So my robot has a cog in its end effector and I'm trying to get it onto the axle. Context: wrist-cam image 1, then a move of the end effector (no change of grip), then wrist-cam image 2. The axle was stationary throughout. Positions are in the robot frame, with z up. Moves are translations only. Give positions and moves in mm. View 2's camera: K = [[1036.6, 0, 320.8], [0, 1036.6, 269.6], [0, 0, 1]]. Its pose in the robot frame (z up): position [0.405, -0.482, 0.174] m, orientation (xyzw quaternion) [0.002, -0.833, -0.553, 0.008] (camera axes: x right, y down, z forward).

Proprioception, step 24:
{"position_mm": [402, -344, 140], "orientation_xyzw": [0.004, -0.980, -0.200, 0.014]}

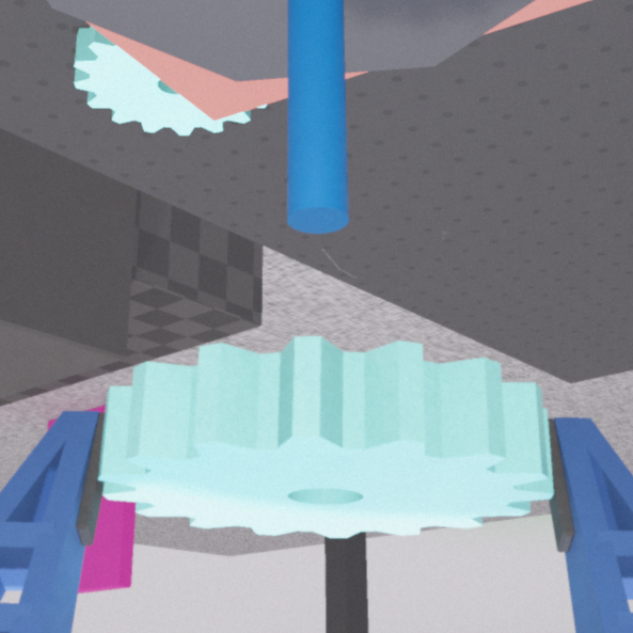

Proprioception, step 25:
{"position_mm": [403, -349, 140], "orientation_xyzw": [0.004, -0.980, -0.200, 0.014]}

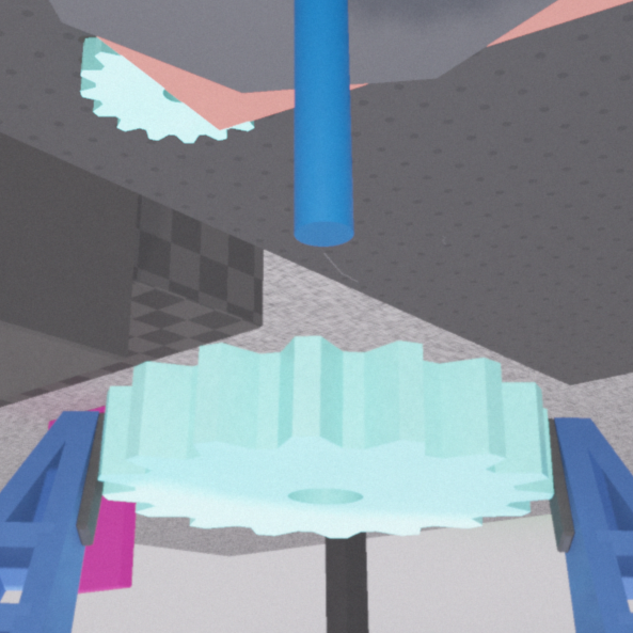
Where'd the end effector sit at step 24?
[402, -344, 140]
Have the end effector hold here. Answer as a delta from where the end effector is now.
[0, 0, 0]
